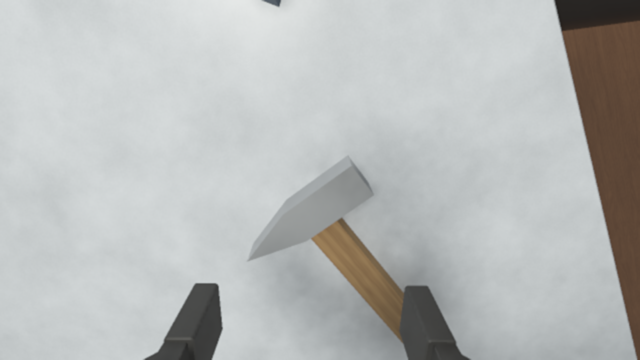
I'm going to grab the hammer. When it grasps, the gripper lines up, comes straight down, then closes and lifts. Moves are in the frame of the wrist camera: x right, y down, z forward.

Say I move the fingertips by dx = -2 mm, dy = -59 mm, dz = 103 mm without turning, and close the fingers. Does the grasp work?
No.

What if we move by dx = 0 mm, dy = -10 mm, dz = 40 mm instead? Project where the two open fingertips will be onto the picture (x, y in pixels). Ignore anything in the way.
[243, 258] and [383, 260]
